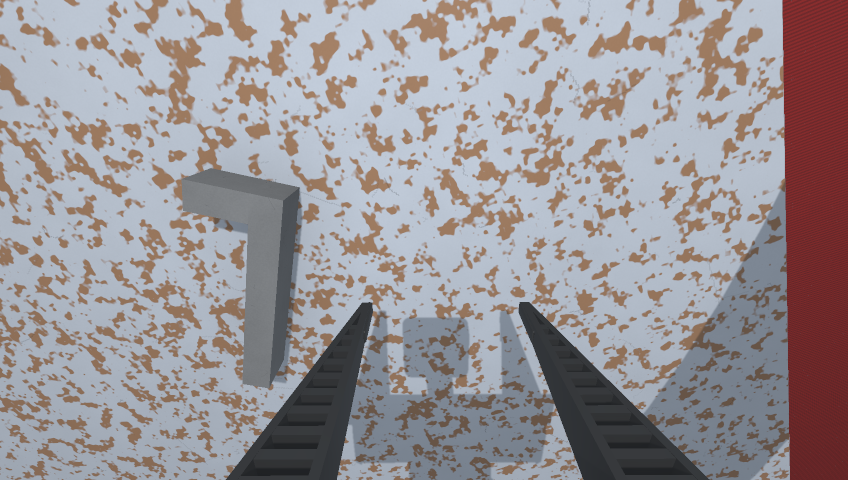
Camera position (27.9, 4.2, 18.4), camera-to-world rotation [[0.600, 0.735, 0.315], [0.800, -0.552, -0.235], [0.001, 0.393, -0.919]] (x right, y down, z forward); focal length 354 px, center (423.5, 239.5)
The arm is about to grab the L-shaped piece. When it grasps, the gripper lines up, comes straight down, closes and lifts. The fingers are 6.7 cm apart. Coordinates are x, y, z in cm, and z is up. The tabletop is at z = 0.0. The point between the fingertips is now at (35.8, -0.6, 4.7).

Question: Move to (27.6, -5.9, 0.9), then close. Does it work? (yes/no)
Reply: yes
